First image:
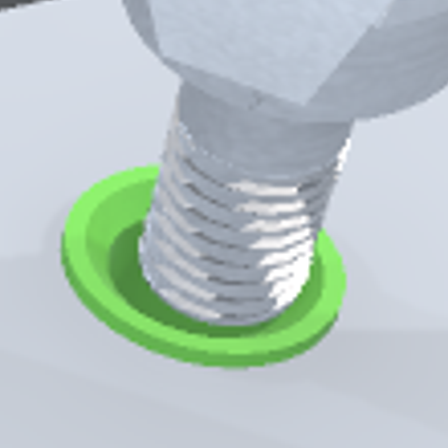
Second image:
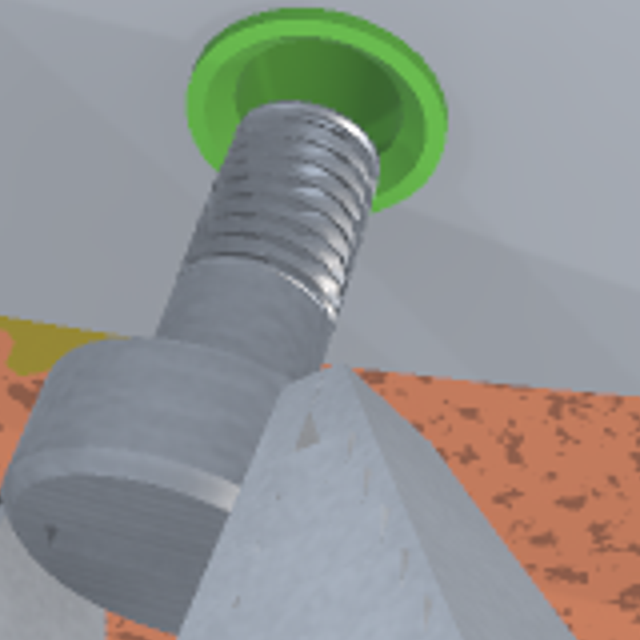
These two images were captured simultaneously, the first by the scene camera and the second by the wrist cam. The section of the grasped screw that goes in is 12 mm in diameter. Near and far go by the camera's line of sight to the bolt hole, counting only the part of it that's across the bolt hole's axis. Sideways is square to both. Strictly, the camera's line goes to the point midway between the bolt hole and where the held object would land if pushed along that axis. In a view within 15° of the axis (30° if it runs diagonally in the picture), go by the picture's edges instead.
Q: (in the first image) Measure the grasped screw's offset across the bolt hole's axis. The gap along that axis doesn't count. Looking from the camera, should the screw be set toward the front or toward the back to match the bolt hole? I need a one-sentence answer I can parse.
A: It should be set toward the back.
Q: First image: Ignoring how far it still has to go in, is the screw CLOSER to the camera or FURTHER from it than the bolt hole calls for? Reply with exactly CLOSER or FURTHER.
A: CLOSER
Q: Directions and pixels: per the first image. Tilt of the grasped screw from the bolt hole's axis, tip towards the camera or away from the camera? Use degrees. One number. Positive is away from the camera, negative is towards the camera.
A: 7
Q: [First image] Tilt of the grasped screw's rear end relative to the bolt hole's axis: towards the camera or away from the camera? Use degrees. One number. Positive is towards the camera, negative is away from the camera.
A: 7
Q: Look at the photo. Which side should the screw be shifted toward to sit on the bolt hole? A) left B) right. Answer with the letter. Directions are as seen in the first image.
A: A
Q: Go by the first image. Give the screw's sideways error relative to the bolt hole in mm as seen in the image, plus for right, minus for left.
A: +1.3 mm
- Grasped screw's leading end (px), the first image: [219, 267]
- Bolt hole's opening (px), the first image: [204, 255]
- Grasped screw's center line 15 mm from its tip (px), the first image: [259, 128]
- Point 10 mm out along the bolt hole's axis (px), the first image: [235, 154]
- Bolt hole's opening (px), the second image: [314, 123]
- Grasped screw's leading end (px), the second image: [308, 151]
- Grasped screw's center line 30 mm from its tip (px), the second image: [197, 469]
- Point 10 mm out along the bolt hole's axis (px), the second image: [294, 213]
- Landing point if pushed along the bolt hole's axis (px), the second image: [310, 144]
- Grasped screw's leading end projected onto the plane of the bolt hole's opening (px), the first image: [217, 275]
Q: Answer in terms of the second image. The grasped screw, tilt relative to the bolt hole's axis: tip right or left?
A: Right
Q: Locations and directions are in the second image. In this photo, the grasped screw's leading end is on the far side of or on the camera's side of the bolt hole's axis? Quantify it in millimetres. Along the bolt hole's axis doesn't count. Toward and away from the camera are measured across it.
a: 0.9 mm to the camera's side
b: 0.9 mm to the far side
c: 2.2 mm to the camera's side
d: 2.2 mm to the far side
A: d
